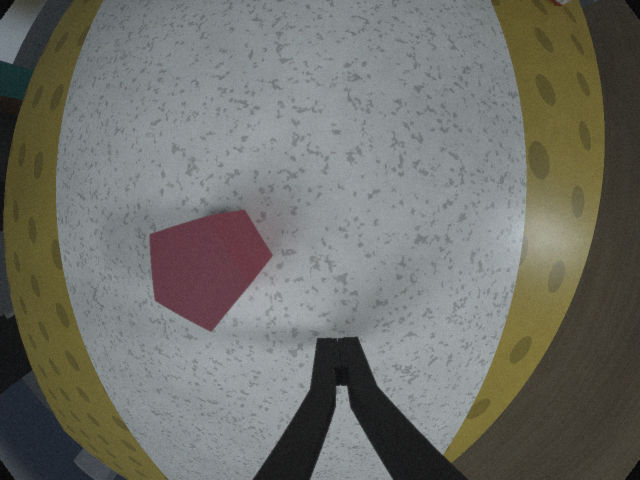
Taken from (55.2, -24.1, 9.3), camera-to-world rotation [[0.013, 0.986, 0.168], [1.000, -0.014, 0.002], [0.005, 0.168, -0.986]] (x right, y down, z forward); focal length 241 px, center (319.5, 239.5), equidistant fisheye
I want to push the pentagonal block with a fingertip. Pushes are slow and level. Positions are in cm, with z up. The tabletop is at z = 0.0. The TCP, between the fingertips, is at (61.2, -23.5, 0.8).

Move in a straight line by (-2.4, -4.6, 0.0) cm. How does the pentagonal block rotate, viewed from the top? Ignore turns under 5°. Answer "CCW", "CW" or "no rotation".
CW

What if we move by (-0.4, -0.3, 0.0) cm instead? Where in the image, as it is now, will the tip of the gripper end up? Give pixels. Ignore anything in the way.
(329, 339)

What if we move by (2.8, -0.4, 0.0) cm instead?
(328, 392)

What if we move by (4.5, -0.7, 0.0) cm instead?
(321, 413)
